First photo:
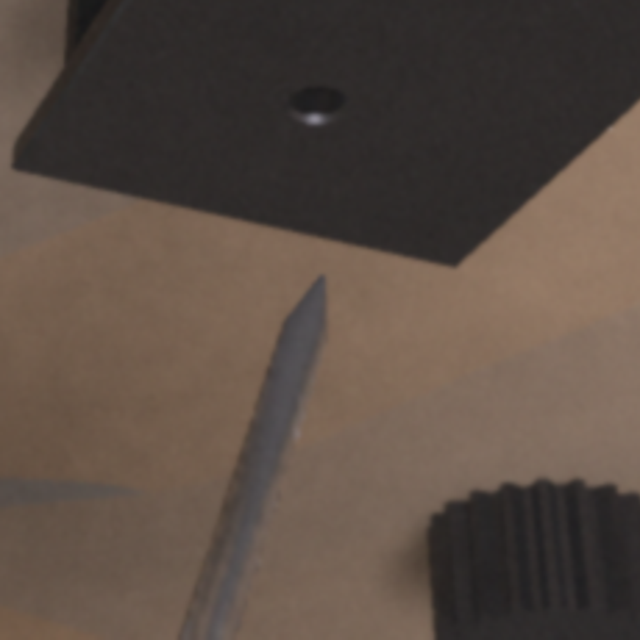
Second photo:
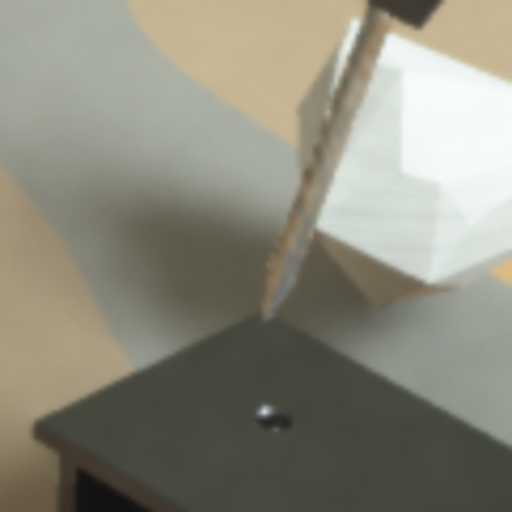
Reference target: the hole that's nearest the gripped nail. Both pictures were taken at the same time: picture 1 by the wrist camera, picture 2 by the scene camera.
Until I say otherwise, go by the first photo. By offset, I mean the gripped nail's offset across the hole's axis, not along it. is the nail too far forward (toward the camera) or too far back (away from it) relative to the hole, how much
too far back, 2.6 mm

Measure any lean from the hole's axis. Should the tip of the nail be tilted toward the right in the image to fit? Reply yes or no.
no

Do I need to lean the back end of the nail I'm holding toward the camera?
No.
